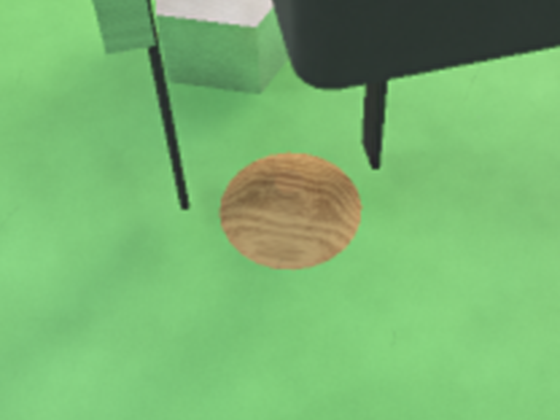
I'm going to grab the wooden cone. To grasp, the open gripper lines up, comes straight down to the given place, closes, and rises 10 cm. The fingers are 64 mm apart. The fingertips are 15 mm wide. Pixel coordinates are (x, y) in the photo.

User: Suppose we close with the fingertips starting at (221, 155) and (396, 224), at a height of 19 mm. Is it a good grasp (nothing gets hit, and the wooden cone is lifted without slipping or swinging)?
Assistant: No.
